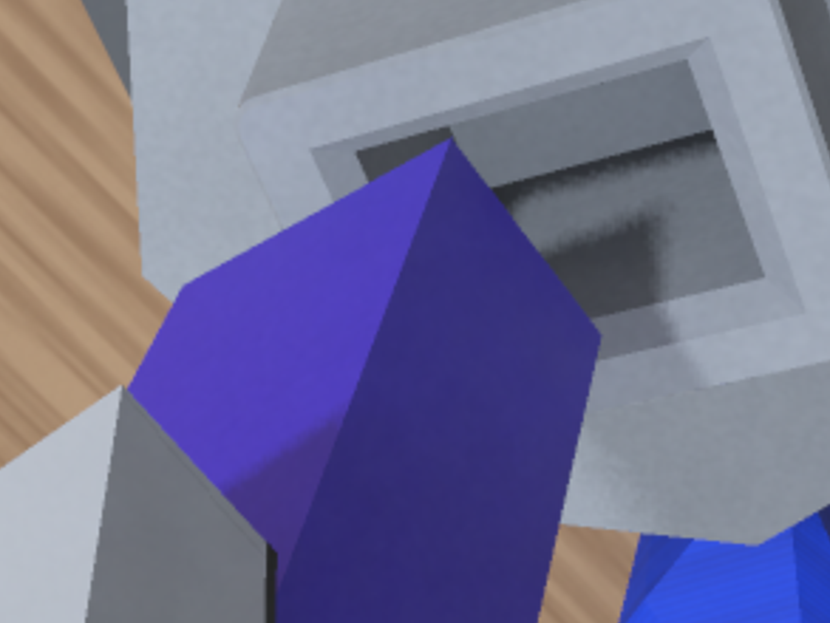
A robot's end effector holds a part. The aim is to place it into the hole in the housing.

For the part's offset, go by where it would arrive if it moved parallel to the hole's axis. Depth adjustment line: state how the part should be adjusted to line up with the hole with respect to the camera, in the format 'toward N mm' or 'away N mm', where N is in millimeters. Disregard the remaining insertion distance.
toward 1.9 mm
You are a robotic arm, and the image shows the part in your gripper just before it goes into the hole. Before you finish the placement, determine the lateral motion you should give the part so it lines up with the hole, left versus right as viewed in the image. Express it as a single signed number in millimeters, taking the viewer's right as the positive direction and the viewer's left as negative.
+8.2 mm
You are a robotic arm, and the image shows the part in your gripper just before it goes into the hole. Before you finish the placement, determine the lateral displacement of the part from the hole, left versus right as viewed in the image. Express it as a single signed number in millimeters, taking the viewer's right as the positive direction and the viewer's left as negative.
-8.2 mm
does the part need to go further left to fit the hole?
no
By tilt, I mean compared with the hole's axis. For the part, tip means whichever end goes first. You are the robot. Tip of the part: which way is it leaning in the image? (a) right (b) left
a
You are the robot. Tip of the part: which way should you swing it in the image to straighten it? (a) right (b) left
b
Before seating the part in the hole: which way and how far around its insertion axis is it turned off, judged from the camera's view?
counterclockwise 15°
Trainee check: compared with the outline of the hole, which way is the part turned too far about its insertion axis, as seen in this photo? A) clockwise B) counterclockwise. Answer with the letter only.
B
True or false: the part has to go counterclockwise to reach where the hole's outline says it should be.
False.
